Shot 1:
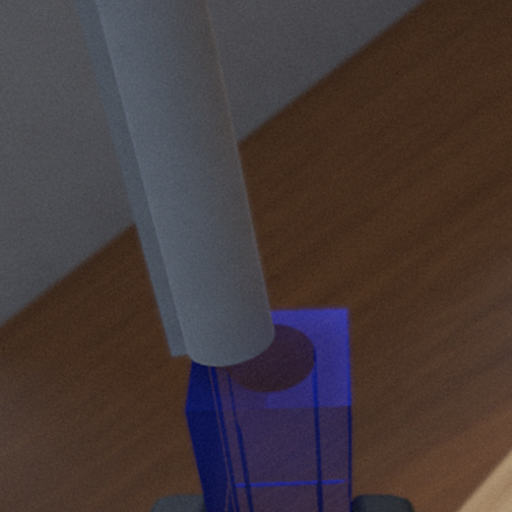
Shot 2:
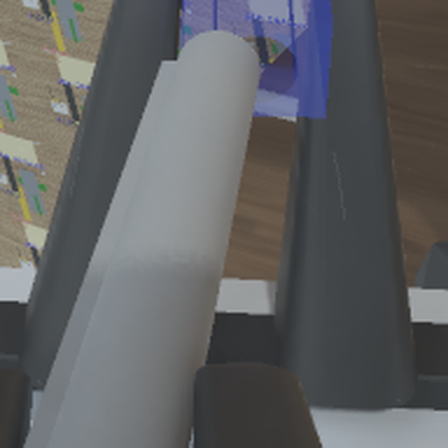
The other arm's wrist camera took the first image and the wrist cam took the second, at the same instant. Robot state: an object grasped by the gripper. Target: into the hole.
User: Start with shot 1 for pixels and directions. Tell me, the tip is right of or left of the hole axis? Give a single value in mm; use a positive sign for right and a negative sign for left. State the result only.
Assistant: -3.7
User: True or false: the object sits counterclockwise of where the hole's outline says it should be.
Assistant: True.
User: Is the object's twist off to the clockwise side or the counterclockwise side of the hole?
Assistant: counterclockwise
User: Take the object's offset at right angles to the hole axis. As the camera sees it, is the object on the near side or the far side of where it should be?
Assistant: the far side
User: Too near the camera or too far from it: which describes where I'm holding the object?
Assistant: Too far from it.
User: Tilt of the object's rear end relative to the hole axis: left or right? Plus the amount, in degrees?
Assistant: Left, 4 deg
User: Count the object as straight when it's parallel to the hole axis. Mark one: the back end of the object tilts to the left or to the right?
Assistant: left
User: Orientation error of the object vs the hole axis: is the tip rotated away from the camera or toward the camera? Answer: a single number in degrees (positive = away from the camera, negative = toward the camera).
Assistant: -16
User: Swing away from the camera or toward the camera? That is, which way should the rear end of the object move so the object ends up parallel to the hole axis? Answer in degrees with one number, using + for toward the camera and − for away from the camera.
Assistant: +16
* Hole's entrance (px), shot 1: [270, 356]
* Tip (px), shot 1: [230, 340]
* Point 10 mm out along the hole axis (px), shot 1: [263, 283]
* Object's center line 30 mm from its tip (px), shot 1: [160, 33]
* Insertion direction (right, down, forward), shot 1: [-0.01, 0.75, 0.66]
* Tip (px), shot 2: [218, 69]
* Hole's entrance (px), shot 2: [255, 70]
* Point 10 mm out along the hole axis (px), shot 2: [257, 134]
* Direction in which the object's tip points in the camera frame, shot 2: [0.12, -0.29, 0.95]
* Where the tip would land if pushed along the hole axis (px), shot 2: [218, 61]
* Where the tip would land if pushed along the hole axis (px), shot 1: [232, 349]
